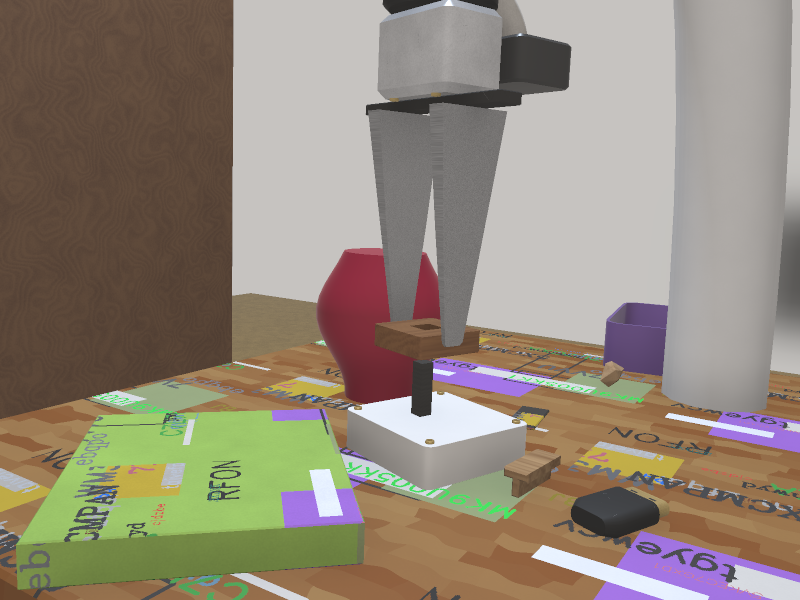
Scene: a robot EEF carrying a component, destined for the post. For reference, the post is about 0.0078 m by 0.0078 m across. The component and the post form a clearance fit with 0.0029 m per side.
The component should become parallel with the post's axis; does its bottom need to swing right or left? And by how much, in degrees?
0°
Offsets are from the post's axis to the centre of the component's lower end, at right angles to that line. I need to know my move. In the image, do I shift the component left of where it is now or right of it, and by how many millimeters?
Left of it, 1.2 mm
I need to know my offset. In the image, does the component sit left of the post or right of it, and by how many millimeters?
Right of it, 1.2 mm
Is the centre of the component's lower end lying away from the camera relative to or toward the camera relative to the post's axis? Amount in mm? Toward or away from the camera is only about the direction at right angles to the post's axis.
Hard to tell from this view: somewhere between 5.0 mm toward and 5.0 mm away. A closer look or another angle would help.
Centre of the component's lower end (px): (426,348)
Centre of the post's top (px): (423,361)
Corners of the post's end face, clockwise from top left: (413,360), (424,359), (433,362), (422,363)
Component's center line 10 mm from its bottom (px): (427,330)
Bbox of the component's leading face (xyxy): [373, 337, 480, 360]
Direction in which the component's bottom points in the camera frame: [-0.04, 0.99, 0.14]
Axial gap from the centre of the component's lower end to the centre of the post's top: 7.5 mm
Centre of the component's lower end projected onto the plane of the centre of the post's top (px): (425,362)
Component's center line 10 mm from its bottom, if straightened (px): (427,330)
